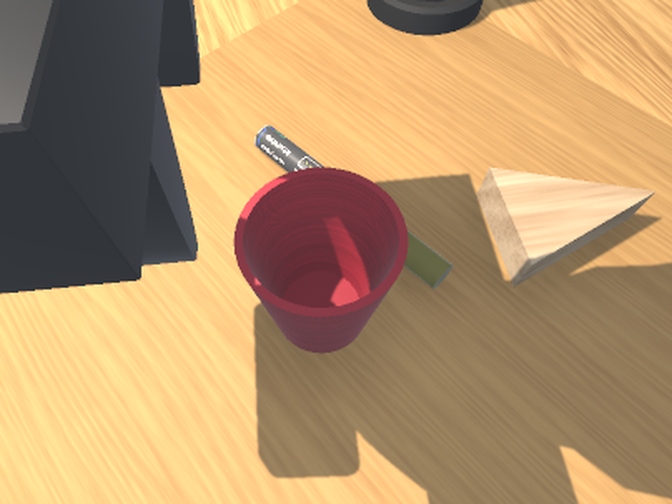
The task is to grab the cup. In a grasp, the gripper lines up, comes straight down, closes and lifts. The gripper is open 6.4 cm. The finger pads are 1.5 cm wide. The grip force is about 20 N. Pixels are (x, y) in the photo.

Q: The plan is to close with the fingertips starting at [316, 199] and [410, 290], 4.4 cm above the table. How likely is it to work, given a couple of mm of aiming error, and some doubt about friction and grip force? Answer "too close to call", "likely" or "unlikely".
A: too close to call
